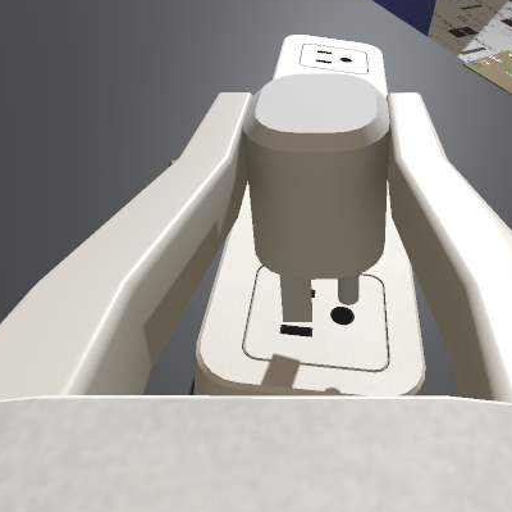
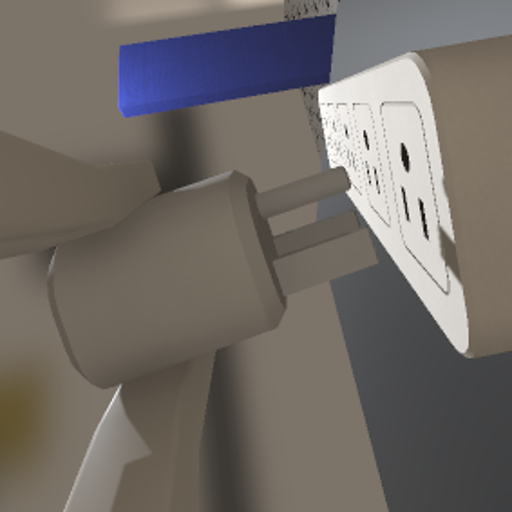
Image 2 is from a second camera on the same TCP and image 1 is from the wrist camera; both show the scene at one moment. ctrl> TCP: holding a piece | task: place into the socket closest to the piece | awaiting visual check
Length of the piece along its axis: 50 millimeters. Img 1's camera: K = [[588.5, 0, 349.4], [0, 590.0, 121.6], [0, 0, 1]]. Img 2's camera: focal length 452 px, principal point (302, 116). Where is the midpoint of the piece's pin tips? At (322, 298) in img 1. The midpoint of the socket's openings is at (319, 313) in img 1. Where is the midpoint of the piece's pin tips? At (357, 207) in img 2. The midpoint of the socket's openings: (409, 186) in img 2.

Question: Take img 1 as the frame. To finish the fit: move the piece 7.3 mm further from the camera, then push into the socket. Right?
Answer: Not yet. Swing the piece's back end 8.3 degrees to the right and 2.0 degrees further from the camera, pivoting on its tip. Then make that move, and guide it straight in.

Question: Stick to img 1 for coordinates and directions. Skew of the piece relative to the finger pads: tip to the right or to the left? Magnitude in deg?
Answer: 0.0 degrees
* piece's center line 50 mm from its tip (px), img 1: (317, 102)
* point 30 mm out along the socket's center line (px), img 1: (335, 215)
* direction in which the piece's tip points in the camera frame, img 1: [0.00, 0.88, 0.48]
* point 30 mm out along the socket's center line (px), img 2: (262, 213)
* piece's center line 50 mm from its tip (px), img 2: (93, 298)
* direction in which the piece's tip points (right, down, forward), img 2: [0.95, -0.32, 0.05]
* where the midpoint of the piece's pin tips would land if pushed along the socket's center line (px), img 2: (421, 195)
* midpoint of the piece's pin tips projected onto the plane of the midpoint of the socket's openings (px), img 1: (316, 336)

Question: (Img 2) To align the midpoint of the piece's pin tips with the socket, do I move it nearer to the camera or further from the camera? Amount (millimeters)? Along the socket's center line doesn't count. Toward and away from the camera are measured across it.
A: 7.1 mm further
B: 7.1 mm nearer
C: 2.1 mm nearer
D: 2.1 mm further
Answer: A

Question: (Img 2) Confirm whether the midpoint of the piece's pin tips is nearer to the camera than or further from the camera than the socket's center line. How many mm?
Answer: nearer, 7.1 mm
